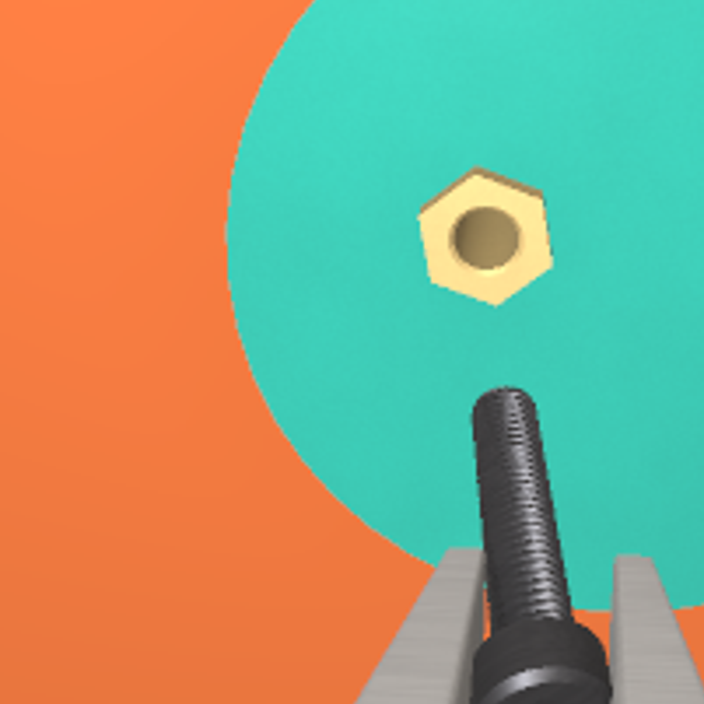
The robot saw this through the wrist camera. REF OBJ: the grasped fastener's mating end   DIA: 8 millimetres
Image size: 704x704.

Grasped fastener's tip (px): (503, 411)
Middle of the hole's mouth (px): (486, 241)
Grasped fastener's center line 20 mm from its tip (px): (519, 526)
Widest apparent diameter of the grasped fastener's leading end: 64 px
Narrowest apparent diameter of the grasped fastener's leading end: 52 px
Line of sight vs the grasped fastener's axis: 36.2°
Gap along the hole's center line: 22.8 mm
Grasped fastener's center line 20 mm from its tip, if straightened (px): (498, 511)
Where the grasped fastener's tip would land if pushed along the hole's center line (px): (508, 328)
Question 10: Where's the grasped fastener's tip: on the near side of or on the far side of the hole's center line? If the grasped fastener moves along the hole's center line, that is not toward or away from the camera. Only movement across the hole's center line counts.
Far side
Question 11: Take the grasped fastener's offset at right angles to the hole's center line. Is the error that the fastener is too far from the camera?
Yes
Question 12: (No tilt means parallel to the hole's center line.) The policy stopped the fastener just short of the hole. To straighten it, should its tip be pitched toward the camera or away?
Its tip should be pitched away from the camera.
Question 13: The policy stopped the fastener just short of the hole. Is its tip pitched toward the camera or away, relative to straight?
Its tip is pitched toward the camera.
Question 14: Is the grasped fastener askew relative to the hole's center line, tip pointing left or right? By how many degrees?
6.4° left
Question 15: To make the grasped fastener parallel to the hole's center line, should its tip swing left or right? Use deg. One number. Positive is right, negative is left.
6.4
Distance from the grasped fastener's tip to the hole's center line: 13.2 mm
